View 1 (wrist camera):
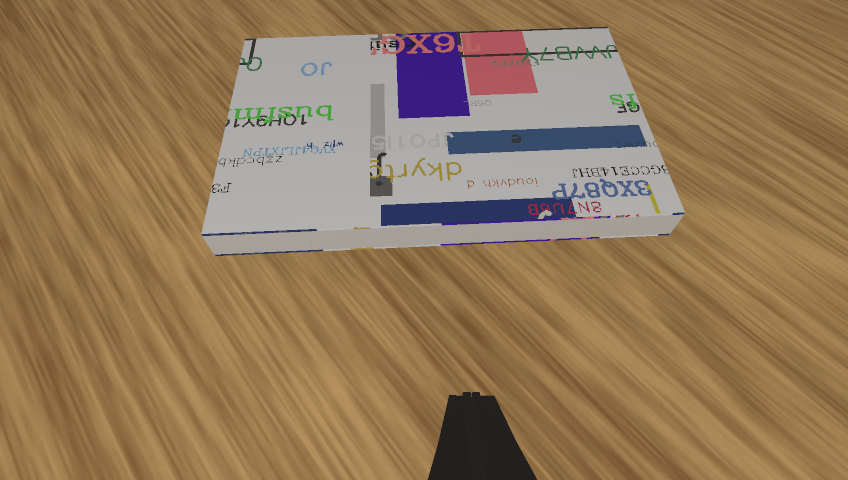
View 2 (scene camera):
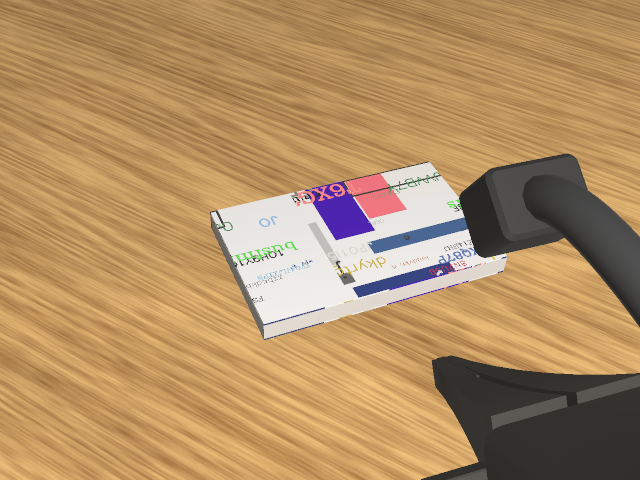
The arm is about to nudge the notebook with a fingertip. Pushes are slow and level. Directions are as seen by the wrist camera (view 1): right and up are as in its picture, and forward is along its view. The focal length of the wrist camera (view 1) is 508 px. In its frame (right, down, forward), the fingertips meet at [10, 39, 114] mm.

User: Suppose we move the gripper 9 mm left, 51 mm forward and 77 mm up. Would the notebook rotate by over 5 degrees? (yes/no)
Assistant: no

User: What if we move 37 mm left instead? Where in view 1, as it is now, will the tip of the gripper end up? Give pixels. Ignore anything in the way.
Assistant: [303, 413]
